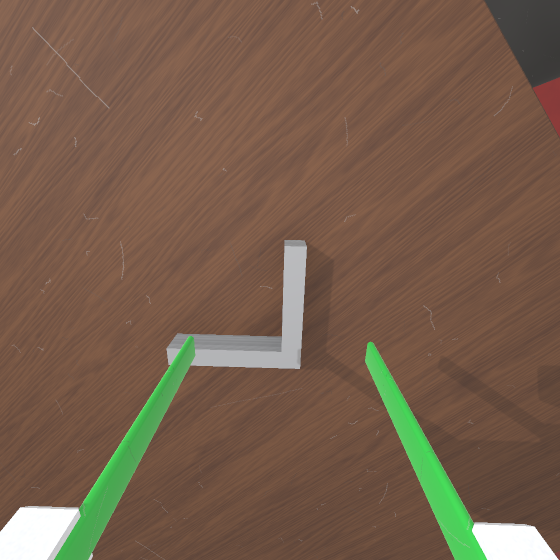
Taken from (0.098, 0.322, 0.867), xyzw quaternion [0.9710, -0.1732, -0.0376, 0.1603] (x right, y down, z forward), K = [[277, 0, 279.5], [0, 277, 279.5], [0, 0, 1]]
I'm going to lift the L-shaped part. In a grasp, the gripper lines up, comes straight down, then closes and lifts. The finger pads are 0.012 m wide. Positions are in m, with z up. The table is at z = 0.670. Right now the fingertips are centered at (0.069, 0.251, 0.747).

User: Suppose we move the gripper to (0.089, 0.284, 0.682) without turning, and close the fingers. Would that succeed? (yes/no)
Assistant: yes

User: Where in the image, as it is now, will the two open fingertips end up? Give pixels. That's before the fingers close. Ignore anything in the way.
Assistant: (230, 244) and (356, 248)

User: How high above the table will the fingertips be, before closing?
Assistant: 0.012 m
